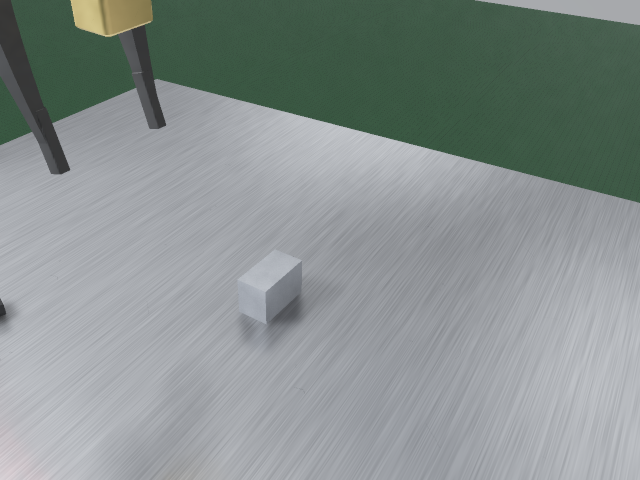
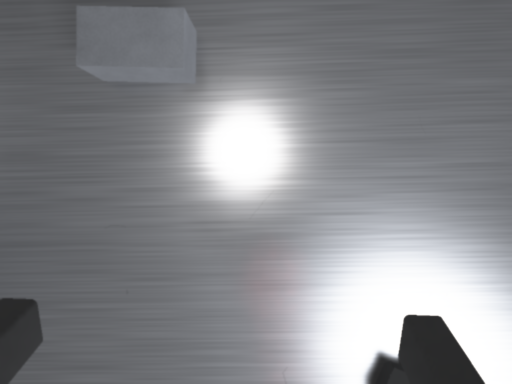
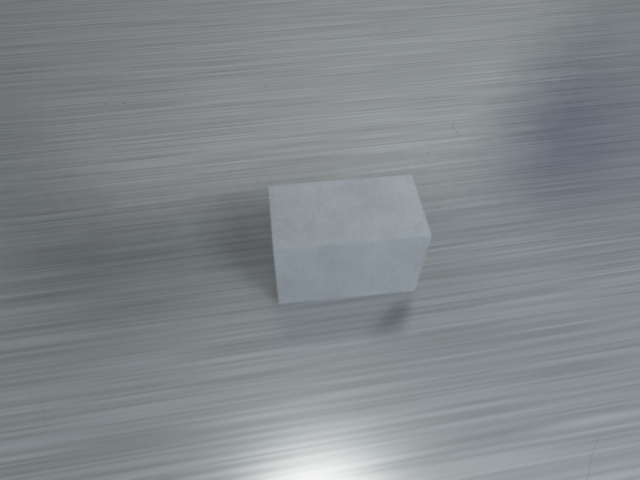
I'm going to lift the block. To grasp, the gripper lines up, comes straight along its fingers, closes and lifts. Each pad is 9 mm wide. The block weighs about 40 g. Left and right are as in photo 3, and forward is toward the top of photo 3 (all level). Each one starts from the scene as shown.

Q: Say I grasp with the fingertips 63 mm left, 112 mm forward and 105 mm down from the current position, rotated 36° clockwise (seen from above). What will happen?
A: It slips out as the fingers close.

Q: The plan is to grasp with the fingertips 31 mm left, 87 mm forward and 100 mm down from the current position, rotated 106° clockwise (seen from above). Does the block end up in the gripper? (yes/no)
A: no

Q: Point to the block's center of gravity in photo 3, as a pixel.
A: (344, 240)
